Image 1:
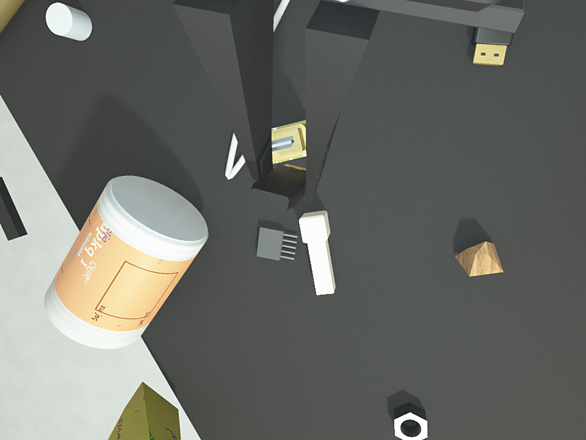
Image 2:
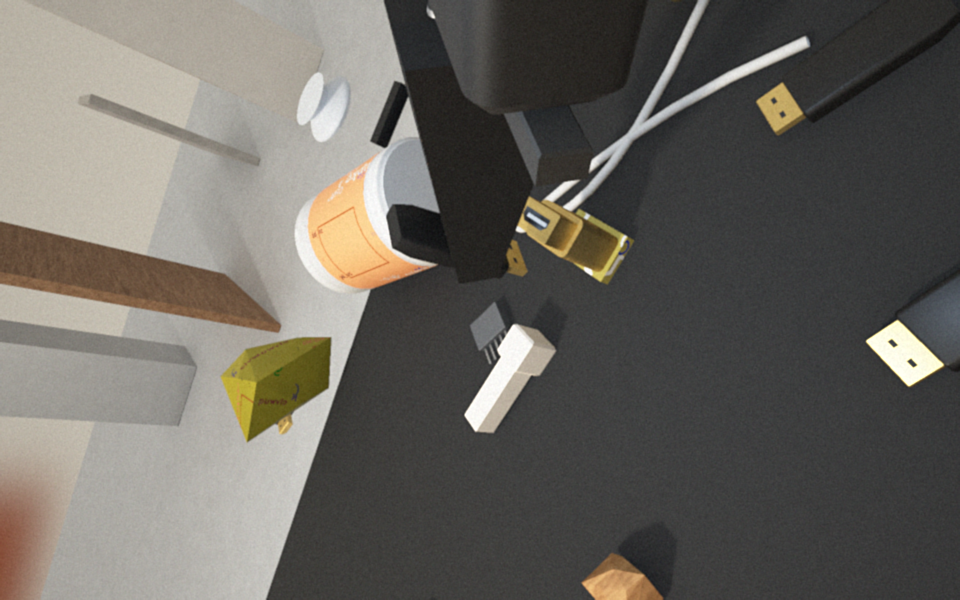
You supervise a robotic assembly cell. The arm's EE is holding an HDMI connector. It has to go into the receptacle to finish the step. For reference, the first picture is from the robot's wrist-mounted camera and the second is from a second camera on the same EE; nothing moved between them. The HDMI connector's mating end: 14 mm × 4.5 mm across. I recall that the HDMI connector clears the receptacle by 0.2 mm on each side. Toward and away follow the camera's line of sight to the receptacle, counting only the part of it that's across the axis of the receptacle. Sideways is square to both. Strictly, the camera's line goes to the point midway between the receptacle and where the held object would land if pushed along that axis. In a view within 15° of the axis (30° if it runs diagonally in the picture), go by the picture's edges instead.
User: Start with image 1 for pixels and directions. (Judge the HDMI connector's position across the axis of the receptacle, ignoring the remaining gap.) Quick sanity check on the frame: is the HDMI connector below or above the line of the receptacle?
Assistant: Below

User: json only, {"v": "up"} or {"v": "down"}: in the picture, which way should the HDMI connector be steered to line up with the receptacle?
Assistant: {"v": "up"}

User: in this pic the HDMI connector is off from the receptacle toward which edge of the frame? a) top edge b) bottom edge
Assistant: b

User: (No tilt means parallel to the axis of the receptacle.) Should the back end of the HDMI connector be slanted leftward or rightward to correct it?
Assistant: It should be slanted rightward.

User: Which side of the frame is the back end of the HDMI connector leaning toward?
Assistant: Left

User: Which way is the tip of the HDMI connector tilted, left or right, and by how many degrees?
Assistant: Right, 3 degrees

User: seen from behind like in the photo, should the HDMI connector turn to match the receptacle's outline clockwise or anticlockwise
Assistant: anticlockwise

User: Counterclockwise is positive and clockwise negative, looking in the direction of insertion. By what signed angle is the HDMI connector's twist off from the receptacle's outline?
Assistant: -25°

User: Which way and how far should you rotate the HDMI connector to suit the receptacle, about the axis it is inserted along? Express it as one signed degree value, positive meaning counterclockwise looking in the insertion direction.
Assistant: +25°

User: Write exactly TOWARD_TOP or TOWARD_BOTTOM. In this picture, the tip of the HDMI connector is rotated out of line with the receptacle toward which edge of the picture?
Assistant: TOWARD_TOP

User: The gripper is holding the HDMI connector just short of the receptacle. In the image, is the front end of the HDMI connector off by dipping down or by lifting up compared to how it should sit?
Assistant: up

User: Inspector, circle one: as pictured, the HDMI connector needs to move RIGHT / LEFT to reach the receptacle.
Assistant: Left
